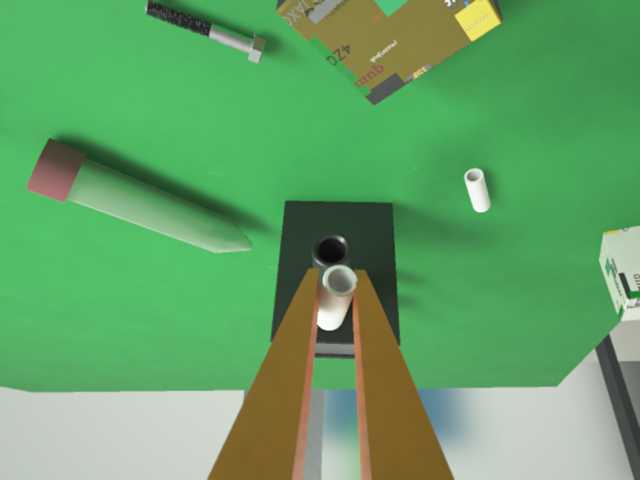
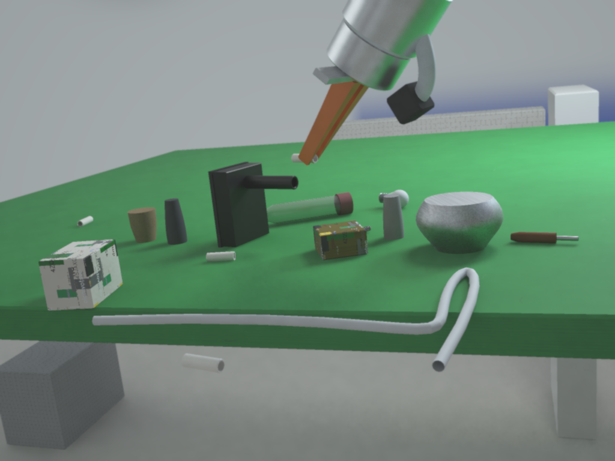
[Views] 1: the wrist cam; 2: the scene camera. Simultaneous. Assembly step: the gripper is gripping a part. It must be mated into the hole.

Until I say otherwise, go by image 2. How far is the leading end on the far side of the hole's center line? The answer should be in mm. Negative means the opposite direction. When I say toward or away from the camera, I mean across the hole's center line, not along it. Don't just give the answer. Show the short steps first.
Image 2: leading end at (294, 158), hole at (294, 182)
Image 1: leading end at (329, 316), hole at (331, 248)
Let g be the gap along the axis, d the offset away from image 2's camera, and s the offset downward in image 2
s ≈ -23.0 mm
In image 2 it looks -0.9 mm out along the axis: 0.82 g + 0.57 d + 0.01 s = -0.9
In image 1 it looks -0.8 mm across the axis (right is positive): -0.98 d + 0.2 s = -0.8
Solving: g = 1.9 mm, d = -3.9 mm
So: -3.9
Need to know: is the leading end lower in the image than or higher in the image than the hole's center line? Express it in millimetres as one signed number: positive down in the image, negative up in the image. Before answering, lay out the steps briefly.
Leading end at (294, 158), hole at (294, 182)
Gap along the axis ≈ 2.0 mm
Pushed straight in, it lands at (292, 158)
Its miss has a component of 24.3 px up in the image
Scale that way ≈ 1.06 px/mm
Offset = 24.3 / 1.06 = 22.9 mm
So: -22.9
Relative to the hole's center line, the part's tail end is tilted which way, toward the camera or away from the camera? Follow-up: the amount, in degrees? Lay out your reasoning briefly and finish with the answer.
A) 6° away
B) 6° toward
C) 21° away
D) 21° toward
If it were straight, the part would be seen about 55° from end-on
It's seen about 49° from end-on
Its tail end leans 55 - 49 = 6° toward the camera, so its leading end points away from the camera
So: B
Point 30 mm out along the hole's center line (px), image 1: (331, 193)
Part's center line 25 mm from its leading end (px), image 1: (340, 281)
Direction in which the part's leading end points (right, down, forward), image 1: [-0.08, 0.49, 0.87]
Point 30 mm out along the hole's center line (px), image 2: (321, 182)
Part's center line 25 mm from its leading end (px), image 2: (314, 158)
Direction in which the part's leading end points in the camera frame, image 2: [-0.77, -0.08, 0.64]
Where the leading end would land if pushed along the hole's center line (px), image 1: (329, 318)
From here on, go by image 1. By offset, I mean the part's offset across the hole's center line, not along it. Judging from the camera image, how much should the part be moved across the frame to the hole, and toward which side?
1.0 mm toward the right
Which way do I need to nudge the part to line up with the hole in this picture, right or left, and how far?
Right, 1.0 mm
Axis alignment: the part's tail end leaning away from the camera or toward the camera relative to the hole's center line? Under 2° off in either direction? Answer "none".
none
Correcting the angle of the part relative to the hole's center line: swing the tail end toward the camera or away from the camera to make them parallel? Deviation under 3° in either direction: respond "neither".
neither
